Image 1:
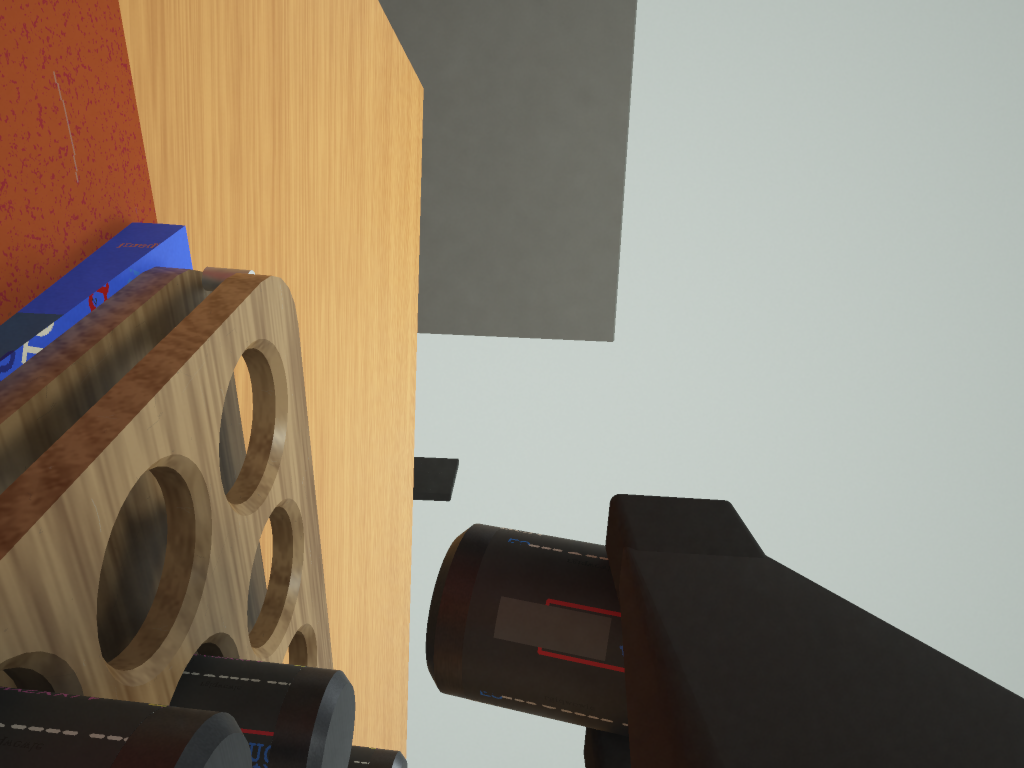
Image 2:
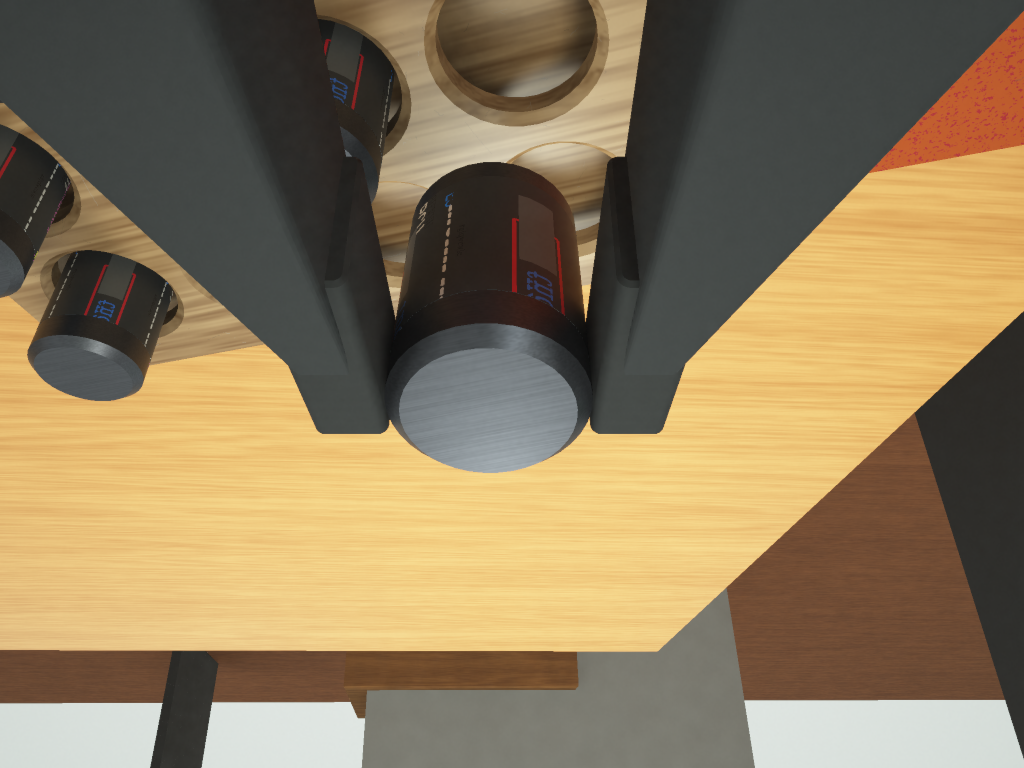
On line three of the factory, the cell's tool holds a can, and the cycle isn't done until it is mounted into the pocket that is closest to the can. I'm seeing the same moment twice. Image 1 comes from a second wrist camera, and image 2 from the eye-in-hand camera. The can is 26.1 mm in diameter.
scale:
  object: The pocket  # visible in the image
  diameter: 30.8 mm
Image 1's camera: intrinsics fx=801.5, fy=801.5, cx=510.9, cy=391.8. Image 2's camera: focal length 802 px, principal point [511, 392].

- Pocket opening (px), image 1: [162, 567]
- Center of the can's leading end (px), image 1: [451, 604]
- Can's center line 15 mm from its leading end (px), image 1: [544, 622]
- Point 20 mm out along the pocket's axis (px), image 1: [289, 580]
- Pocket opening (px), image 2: [516, 48]
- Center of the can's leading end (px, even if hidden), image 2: [493, 230]
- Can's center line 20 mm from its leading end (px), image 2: [491, 307]
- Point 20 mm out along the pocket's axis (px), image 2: [516, 113]
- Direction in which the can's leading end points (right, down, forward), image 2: [0.00, -0.70, 0.72]
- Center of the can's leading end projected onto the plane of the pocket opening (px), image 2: [497, 68]
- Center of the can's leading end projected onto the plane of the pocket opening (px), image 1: [176, 575]

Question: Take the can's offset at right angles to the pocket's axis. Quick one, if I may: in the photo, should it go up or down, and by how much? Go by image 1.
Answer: Up, 1.1 mm

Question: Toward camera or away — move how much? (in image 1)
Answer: 5.4 mm toward the camera.

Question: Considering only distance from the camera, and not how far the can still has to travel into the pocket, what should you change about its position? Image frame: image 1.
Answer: Move it closer to the camera

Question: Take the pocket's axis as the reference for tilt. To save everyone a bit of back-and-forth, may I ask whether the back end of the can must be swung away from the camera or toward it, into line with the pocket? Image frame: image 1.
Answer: Away

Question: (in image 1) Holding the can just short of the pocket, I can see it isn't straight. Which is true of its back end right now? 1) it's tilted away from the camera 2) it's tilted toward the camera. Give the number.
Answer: 2

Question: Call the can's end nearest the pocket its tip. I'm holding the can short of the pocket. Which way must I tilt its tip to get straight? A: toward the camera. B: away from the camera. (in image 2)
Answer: A

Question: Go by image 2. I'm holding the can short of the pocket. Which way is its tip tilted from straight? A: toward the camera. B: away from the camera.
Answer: B

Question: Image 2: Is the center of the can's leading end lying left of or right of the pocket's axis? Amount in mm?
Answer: 3.6 mm left

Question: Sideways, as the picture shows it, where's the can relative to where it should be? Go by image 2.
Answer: Too far left
